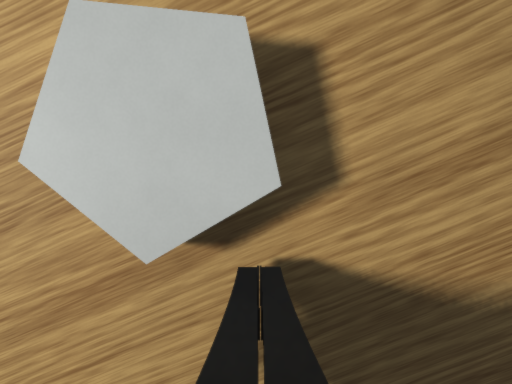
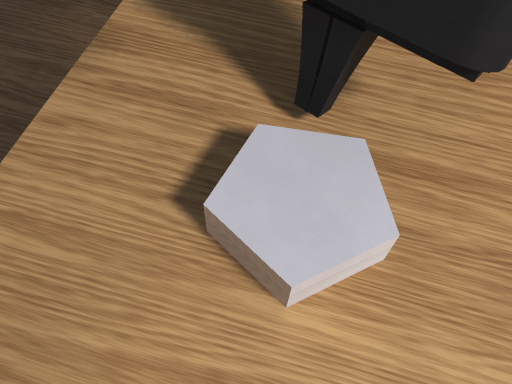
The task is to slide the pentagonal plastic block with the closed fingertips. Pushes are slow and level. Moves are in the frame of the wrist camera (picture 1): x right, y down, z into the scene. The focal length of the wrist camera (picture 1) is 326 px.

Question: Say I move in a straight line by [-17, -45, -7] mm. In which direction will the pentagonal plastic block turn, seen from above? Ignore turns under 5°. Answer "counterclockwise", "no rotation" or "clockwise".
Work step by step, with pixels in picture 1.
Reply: The push goes from [259, 279] to [212, 158].
In picture 1, it goes mostly up.
The center of mass is at [163, 131].
The push's line passes right of the center of mass.
Pushing up, right of the center of mass, turns it counterclockwise.
Answer: counterclockwise
